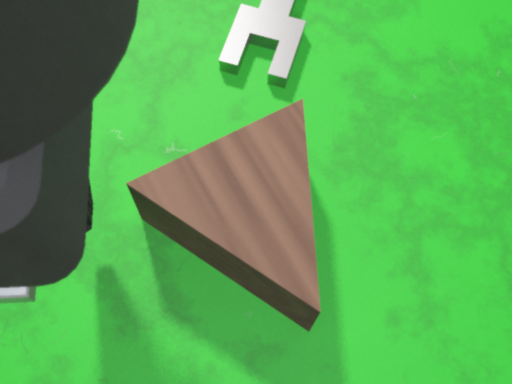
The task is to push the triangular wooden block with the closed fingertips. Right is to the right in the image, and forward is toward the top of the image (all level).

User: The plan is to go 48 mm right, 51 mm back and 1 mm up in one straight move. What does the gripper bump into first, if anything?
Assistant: Nothing
